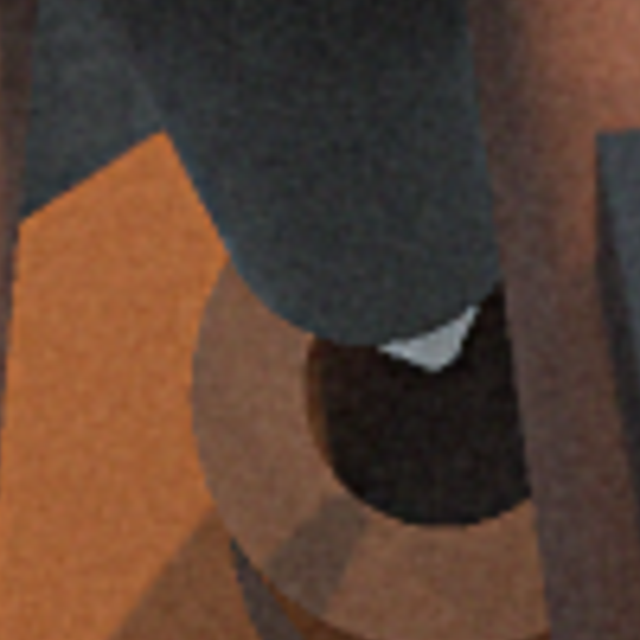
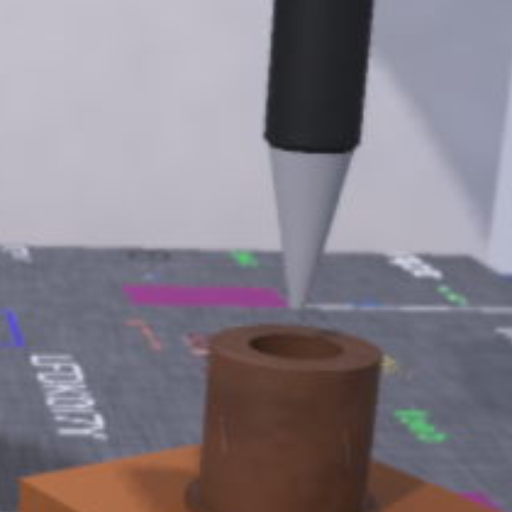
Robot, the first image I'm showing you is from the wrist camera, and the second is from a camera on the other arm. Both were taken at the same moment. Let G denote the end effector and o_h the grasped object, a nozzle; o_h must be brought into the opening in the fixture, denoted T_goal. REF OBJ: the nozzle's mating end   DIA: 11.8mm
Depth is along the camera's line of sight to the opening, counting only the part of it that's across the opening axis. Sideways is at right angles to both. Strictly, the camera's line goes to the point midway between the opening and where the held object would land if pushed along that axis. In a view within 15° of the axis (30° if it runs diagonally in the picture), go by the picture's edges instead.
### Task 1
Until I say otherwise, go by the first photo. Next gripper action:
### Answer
It's lined up and straight, so guide it straight in.
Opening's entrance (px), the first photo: (443, 383)
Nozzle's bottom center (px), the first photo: (434, 342)
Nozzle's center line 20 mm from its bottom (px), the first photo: (382, 212)
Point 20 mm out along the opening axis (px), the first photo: (389, 260)
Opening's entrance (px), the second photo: (295, 346)
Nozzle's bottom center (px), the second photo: (298, 306)
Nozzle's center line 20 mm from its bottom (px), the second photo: (309, 165)
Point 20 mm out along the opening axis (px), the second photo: (308, 208)
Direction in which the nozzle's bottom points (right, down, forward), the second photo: [-0.04, 0.94, 0.34]
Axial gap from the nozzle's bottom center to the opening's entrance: 6 mm
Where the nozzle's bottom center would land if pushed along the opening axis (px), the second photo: (294, 347)
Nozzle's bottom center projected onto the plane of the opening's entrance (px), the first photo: (449, 377)
